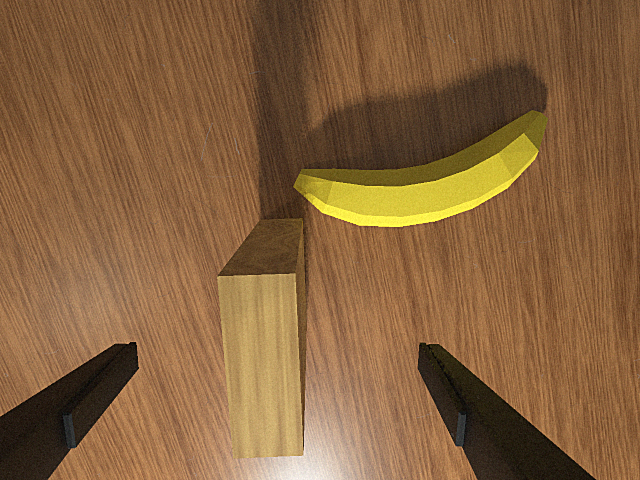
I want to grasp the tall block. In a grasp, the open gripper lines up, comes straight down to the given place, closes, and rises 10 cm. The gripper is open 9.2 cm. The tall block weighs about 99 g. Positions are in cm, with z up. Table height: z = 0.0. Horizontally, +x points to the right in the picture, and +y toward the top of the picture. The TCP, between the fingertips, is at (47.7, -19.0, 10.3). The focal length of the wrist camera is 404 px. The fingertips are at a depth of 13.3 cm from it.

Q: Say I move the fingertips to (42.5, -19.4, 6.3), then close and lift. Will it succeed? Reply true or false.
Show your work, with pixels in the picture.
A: Open fingertips: (56, 319) and (274, 319)
Their height above the table: 6.3 cm
Way in: a finger hits the tall block at (267, 385).
Answer: false

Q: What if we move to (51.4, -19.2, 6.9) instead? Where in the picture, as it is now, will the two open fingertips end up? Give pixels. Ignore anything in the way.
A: (265, 317) and (486, 318)

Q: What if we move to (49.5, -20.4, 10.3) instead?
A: (198, 393) and (470, 393)

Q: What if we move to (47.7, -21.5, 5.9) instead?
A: (185, 356) and (389, 356)

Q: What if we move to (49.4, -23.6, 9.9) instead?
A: (204, 465) and (456, 463)

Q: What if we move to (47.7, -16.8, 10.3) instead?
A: (131, 290) and (421, 291)

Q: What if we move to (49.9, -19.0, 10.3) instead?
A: (206, 354) and (483, 354)

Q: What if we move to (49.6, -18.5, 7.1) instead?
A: (219, 304) and (446, 305)

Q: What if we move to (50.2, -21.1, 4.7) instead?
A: (247, 336) and (439, 337)
